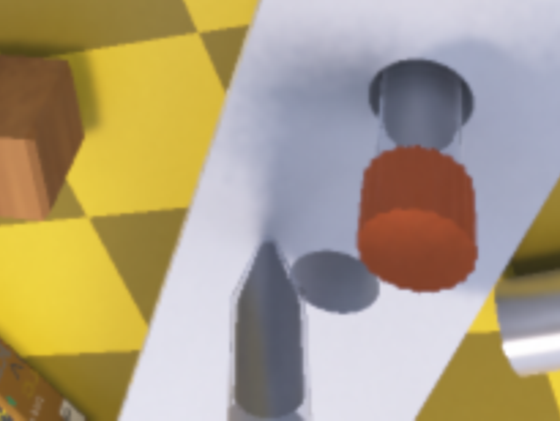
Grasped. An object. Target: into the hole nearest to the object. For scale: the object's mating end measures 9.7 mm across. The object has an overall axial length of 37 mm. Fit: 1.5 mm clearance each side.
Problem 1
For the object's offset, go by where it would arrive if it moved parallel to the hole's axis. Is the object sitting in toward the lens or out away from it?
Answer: in
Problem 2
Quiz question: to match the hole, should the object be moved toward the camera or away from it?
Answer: Away from it
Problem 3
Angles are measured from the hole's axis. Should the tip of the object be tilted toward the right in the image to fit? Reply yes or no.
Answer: yes
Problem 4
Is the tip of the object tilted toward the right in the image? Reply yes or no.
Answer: no
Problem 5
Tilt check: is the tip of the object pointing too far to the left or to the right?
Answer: left
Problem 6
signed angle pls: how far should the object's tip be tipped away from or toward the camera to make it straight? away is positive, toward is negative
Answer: -3°
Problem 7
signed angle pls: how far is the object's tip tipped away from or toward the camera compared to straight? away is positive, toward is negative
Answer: +3°
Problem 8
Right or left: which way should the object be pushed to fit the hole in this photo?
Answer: It should be pushed to the right.
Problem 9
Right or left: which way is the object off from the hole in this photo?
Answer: It's off to the left.
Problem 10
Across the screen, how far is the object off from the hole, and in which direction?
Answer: 10.0 mm to the left
